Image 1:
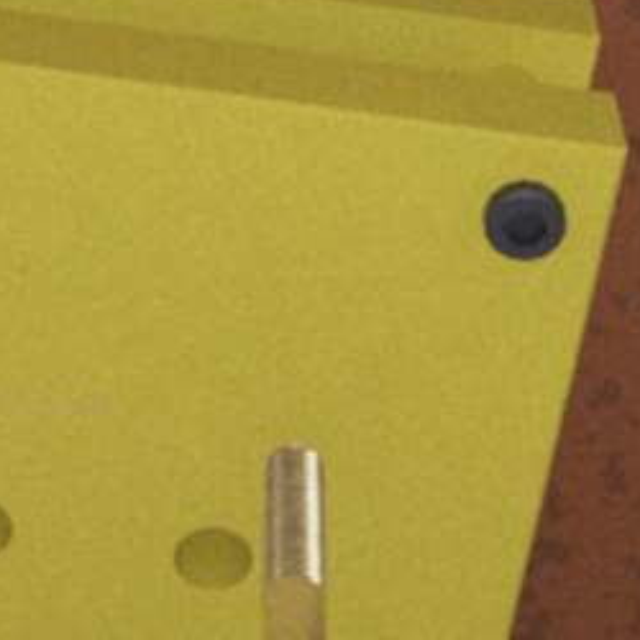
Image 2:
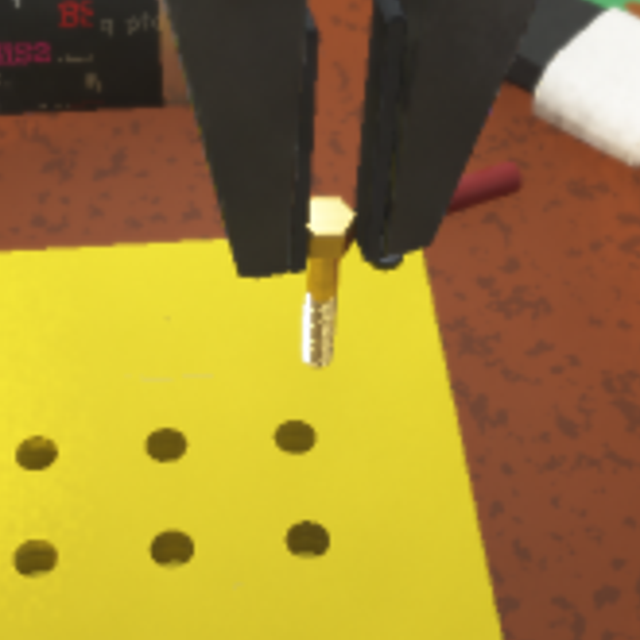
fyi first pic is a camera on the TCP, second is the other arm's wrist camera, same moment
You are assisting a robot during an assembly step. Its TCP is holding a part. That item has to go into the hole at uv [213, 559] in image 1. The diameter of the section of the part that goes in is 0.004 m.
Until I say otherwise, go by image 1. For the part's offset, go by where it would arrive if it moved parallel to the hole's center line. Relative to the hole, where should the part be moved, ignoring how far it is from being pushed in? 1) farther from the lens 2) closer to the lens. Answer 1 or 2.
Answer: 1
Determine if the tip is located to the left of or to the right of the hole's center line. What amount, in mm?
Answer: 5.2 mm right
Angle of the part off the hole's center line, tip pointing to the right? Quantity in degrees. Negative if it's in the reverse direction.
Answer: 0
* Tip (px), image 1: (294, 466)
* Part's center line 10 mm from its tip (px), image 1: (294, 567)
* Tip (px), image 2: (317, 356)
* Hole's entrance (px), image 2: (295, 437)
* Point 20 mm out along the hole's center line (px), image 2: (300, 336)
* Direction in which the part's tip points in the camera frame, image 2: [0.00, 0.58, 0.82]
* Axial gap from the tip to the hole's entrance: 2.8 mm
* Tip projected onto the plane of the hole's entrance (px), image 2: (316, 370)
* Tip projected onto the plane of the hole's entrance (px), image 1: (294, 439)
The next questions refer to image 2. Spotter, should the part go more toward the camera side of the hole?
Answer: Yes
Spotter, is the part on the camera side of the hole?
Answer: No
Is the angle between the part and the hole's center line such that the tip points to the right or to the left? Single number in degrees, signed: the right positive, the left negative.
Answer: 0
